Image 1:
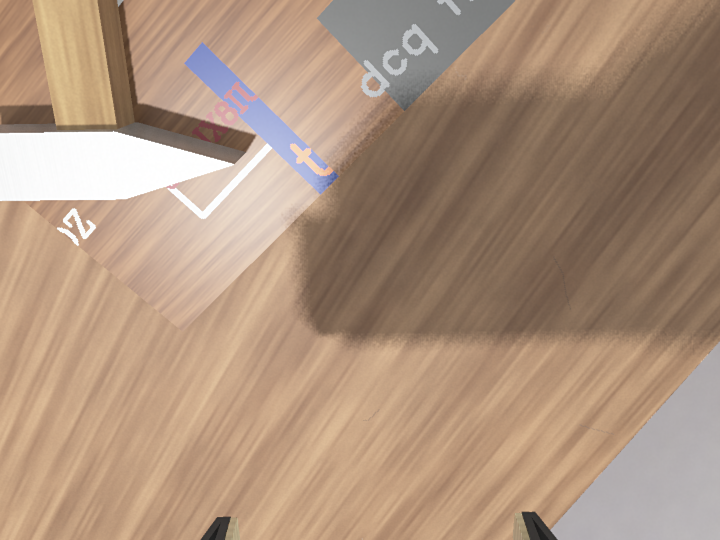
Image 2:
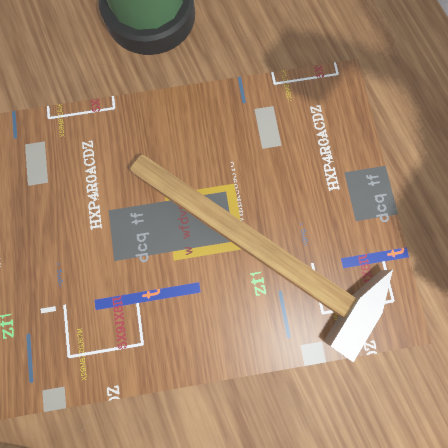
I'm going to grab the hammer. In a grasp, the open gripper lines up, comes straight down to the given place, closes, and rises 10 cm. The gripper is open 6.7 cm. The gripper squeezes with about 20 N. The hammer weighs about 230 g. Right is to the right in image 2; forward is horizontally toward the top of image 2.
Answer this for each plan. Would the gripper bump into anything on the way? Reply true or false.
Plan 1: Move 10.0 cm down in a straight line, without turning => true
